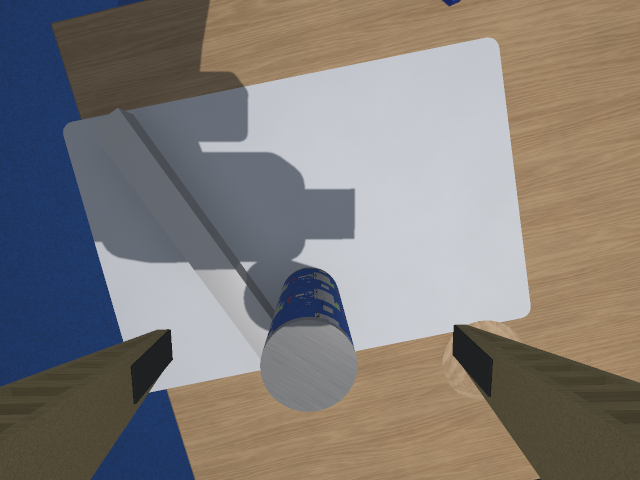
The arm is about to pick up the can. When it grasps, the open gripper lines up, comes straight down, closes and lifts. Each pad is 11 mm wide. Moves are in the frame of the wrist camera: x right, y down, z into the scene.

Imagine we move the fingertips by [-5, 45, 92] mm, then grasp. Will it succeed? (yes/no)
yes
